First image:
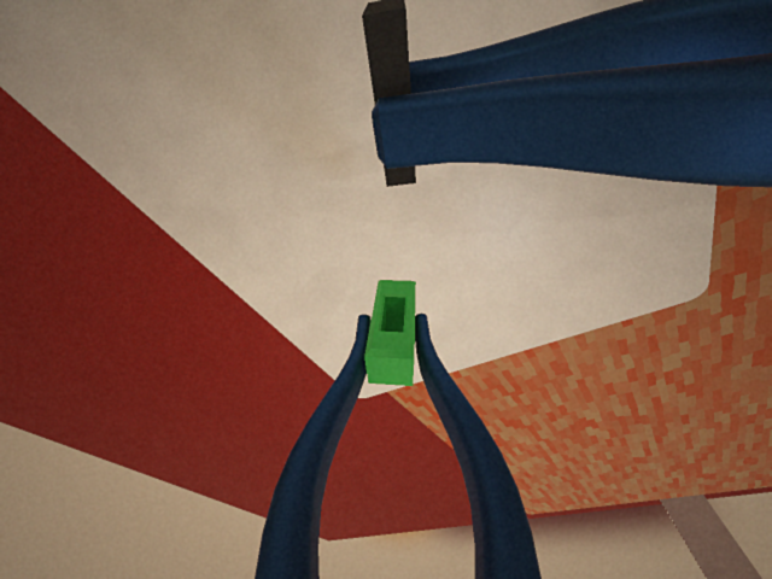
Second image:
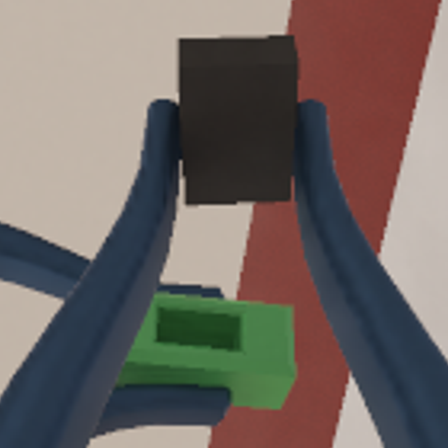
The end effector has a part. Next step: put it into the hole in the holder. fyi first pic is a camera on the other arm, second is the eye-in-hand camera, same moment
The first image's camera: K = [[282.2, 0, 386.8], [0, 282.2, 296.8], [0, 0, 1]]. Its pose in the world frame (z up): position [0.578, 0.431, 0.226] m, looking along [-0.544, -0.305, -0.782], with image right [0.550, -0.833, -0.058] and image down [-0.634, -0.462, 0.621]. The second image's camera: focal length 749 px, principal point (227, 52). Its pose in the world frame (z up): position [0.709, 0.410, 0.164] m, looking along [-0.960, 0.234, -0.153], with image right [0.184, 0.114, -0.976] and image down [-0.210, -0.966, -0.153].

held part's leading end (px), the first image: (400, 167)
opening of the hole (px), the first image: (393, 311)
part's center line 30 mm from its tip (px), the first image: (387, 33)
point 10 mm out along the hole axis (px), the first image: (393, 295)
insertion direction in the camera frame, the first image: [0.03, 0.75, 0.67]
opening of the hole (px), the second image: (200, 327)
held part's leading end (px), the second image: (236, 188)
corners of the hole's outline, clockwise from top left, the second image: (159, 305), (242, 313), (242, 349), (156, 340)
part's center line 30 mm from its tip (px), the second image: (236, 71)
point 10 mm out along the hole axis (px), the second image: (205, 307)
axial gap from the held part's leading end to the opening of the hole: 63 mm
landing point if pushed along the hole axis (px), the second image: (196, 338)
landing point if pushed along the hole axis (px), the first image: (400, 313)
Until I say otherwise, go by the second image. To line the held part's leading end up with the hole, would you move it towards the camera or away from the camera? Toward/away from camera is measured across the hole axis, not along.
away
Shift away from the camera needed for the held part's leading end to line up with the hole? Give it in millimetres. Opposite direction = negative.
3
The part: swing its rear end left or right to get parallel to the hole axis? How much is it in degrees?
right, 10 degrees
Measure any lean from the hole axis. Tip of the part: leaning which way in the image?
Right
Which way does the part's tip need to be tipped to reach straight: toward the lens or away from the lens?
Away from the lens, by 3°.
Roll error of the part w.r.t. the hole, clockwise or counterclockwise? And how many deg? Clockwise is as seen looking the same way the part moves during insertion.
counterclockwise, 4 degrees
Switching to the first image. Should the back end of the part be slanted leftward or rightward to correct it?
It should be slanted rightward.
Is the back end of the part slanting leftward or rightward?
It slants leftward.
